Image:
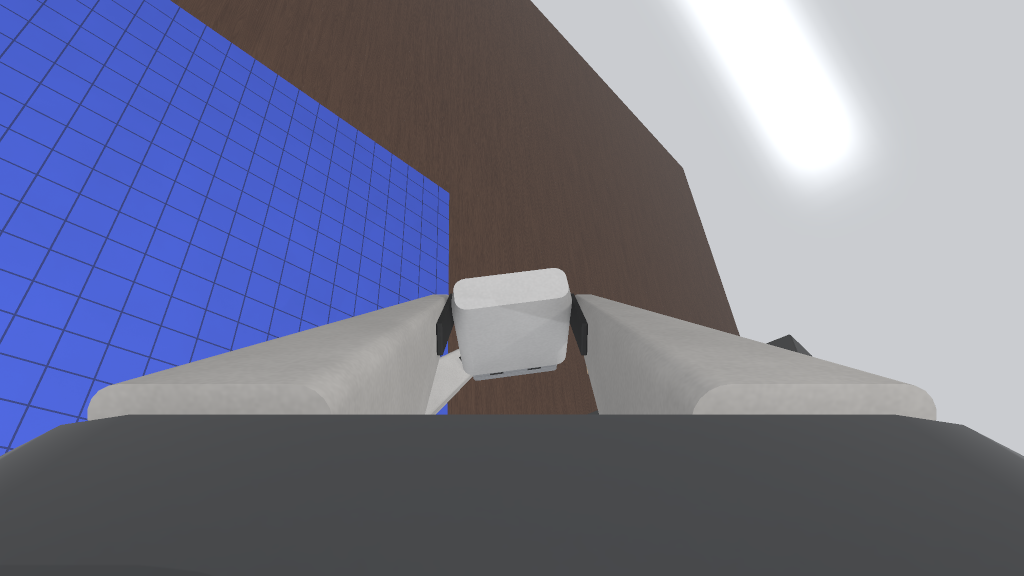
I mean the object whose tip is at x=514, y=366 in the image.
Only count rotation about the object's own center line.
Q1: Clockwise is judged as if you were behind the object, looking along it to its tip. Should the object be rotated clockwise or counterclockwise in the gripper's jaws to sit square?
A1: Clockwise
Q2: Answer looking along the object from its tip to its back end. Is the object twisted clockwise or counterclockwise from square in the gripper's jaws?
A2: Clockwise
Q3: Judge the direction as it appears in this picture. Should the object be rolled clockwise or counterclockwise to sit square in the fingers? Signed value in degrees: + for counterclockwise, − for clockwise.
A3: -8
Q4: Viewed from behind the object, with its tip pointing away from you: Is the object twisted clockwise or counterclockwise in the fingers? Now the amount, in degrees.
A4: 8° counterclockwise
